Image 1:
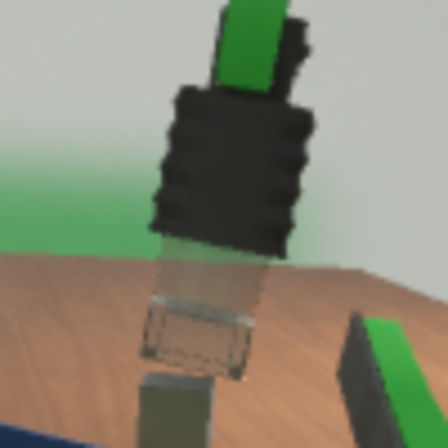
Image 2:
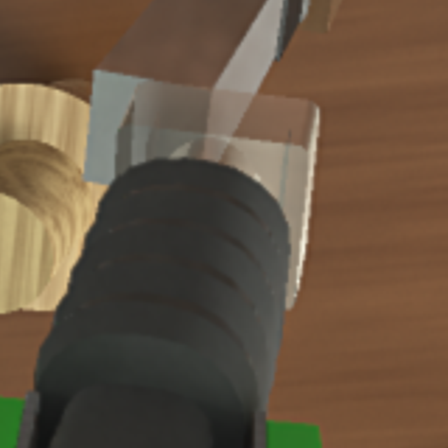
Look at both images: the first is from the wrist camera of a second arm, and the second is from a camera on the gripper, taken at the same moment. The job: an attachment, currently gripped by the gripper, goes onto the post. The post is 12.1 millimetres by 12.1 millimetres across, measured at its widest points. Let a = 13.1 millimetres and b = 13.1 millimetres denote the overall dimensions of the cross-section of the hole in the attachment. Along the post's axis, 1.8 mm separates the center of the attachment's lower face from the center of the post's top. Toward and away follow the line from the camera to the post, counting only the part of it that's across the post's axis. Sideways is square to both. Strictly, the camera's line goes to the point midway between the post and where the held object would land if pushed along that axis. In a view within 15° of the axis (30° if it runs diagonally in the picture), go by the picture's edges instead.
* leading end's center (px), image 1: (191, 362)
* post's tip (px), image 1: (178, 380)
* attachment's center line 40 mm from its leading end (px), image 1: (237, 145)
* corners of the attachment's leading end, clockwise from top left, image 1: (145, 344), (241, 366), (242, 382), (138, 358)
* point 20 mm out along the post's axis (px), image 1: (185, 267)
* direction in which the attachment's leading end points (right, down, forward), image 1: [-0.20, 0.98, 0.03]
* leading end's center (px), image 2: (221, 171)
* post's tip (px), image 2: (146, 136)
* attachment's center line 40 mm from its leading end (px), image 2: (154, 398)
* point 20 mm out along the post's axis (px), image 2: (99, 205)
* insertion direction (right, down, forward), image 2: [0.19, -0.37, 0.91]
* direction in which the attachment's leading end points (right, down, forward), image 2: [0.15, -0.50, 0.85]
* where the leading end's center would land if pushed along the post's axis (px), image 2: (224, 165)
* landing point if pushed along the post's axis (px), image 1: (191, 372)

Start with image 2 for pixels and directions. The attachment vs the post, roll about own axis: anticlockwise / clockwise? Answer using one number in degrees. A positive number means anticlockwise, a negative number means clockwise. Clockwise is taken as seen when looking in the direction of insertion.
2

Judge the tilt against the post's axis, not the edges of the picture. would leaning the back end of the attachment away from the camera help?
no

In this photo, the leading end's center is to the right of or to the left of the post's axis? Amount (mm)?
right, 8.4 mm

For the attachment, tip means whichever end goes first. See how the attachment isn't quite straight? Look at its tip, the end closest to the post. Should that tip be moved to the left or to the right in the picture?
Right

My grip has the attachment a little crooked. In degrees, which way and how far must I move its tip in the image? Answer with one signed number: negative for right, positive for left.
-6°
